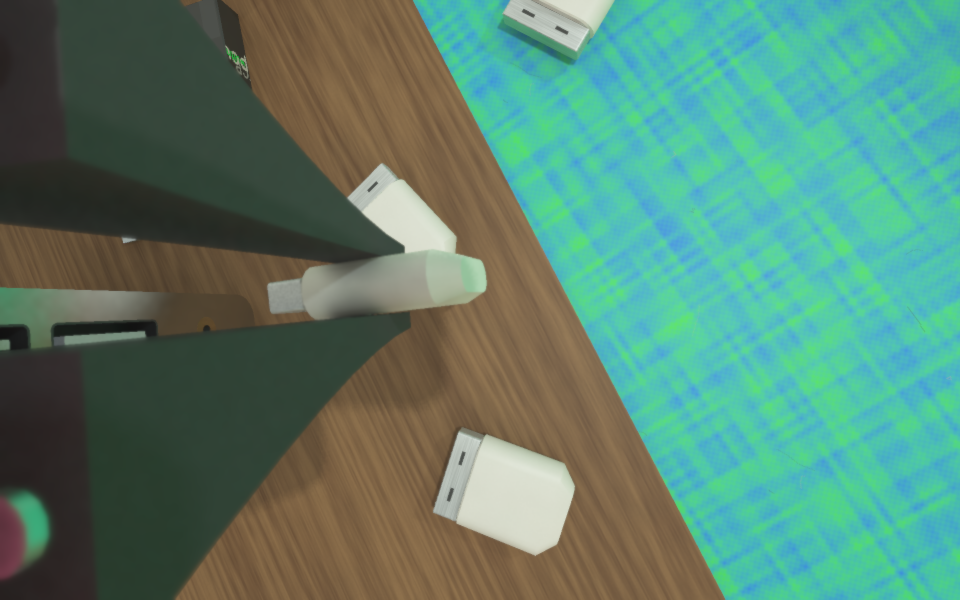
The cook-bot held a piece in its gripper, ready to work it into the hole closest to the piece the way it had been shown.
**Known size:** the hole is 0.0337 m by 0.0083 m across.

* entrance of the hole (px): [110, 337]
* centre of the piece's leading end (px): [307, 297]
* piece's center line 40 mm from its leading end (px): [447, 278]
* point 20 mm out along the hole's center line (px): [172, 331]
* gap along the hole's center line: 61.4 mm
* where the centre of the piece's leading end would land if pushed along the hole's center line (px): [111, 316]
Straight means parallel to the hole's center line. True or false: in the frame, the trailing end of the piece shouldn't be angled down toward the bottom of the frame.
False
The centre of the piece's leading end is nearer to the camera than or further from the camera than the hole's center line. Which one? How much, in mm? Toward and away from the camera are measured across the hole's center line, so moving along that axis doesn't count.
further, 0.9 mm
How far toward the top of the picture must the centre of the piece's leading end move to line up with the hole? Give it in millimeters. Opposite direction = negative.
-5.8
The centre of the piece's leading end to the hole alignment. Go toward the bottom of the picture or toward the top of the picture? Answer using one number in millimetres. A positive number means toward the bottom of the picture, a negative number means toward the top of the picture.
5.8
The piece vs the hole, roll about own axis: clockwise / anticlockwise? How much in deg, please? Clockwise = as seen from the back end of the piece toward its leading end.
anticlockwise, 1 degree
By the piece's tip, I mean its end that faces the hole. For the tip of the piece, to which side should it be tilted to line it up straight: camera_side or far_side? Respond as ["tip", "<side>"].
["tip", "camera_side"]
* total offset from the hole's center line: 5.9 mm
